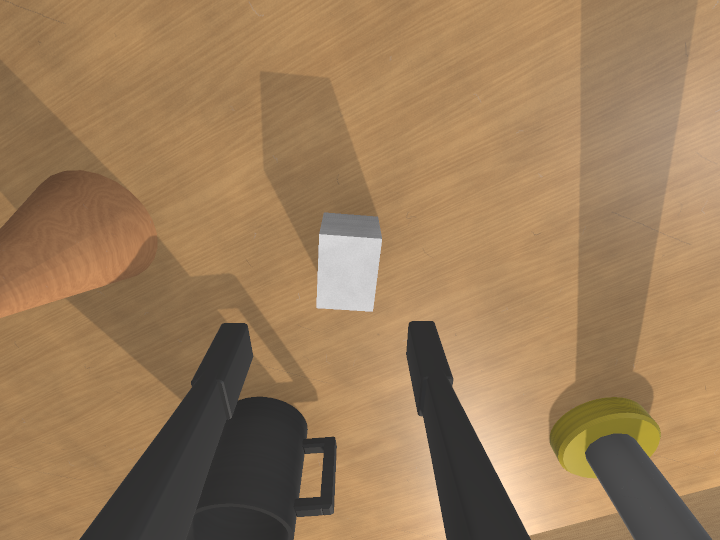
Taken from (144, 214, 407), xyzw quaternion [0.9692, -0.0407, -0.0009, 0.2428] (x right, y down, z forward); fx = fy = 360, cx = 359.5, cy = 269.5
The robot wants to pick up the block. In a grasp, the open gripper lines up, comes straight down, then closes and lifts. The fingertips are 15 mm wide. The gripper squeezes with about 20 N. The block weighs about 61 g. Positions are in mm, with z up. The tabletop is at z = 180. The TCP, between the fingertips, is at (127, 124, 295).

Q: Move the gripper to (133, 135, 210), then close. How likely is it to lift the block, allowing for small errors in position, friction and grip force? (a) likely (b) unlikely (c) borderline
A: a

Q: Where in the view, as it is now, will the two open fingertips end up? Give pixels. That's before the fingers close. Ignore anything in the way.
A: (292, 232) and (397, 231)

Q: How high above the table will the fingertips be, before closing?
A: 30 mm

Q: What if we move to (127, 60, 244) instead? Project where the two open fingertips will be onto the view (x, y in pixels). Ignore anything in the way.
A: (296, 369) and (397, 368)

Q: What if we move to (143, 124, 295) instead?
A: (290, 337) and (446, 335)

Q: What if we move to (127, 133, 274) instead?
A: (258, 292) and (400, 291)
